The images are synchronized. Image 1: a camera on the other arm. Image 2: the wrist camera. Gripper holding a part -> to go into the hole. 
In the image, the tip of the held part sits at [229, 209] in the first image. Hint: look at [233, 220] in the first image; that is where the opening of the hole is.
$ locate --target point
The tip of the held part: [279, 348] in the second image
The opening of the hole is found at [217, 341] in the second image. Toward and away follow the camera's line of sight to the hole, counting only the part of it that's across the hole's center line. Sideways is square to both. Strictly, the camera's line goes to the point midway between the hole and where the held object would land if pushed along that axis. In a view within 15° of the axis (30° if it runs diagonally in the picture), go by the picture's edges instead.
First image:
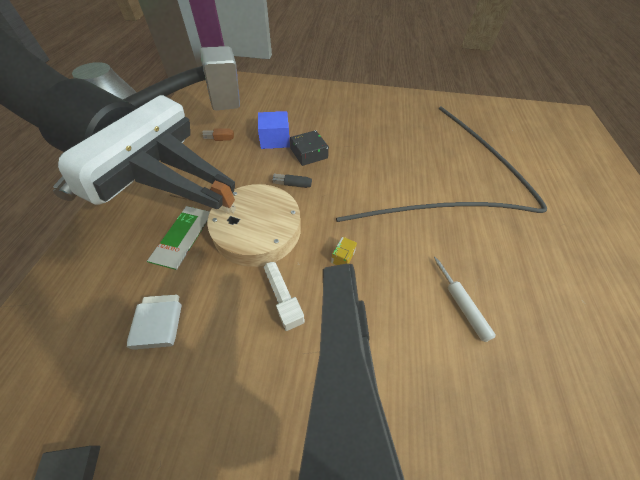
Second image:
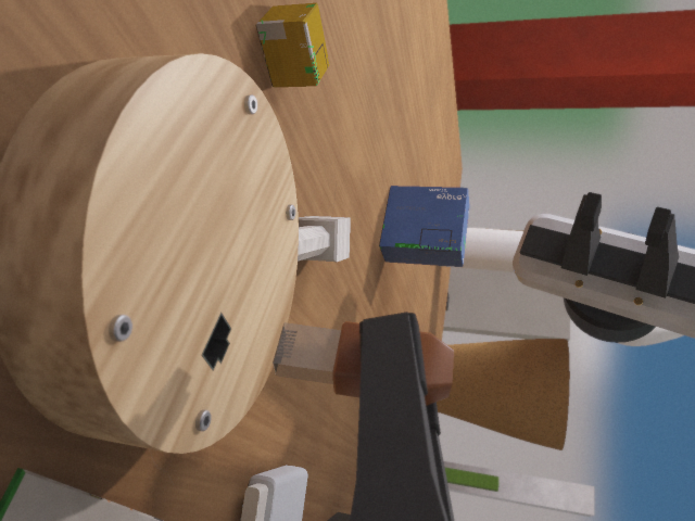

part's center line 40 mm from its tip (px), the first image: [218, 187]
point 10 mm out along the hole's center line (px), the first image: [231, 214]
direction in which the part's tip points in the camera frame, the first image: [-0.03, 0.41, 0.91]
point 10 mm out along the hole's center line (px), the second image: [251, 345]
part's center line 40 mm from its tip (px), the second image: [439, 371]
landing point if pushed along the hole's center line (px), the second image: [217, 341]
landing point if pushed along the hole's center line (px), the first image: [233, 220]

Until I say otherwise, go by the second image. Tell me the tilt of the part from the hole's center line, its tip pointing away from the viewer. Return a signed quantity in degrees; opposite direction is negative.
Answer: -11

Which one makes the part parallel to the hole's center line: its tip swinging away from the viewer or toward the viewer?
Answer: away

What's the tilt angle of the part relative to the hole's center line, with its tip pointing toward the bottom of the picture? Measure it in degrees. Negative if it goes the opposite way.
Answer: -1

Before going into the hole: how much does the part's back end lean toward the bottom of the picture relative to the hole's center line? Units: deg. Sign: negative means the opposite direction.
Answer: +1

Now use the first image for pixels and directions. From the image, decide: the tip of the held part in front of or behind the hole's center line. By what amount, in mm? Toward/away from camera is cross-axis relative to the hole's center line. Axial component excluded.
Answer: 0.0 mm

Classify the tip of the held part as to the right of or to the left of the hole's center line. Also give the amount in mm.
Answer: 0.0 mm

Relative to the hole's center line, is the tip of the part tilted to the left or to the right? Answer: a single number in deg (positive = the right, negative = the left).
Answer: +4

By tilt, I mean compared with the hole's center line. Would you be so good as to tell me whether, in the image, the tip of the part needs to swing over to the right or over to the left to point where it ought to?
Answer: It needs to swing 4° over to the left.
